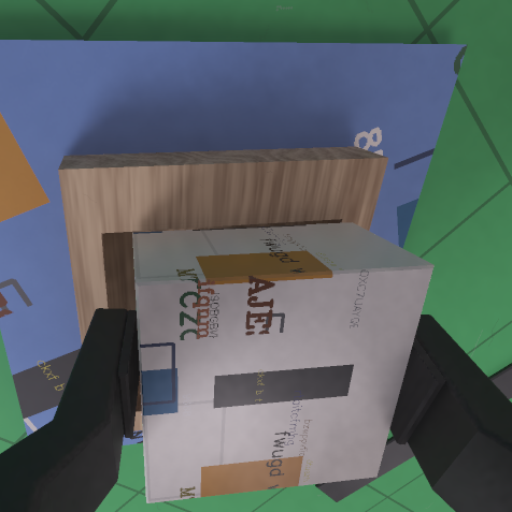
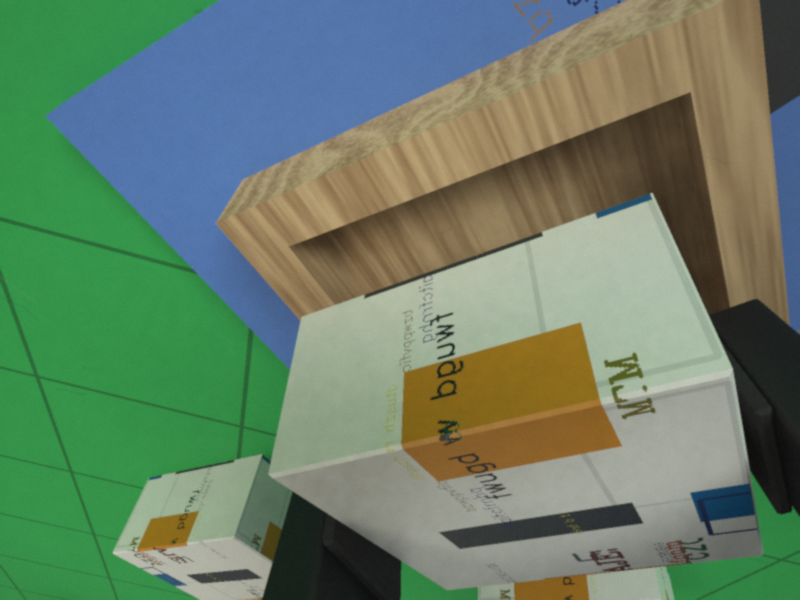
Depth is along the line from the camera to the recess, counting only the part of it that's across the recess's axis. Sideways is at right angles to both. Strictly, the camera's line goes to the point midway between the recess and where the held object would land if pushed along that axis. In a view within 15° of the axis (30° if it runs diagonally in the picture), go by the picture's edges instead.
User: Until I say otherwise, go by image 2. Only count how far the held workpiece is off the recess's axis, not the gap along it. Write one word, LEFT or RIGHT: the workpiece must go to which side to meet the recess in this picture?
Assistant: RIGHT
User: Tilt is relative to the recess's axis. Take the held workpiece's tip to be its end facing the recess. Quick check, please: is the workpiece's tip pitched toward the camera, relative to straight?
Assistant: Yes
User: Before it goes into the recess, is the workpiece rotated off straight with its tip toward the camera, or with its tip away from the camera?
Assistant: It's rotated with its tip toward the camera.
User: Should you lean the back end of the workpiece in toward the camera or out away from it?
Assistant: toward
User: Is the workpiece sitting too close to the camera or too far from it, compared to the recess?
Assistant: Too far
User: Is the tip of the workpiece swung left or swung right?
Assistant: It's swung left.
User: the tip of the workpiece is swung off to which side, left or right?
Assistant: left
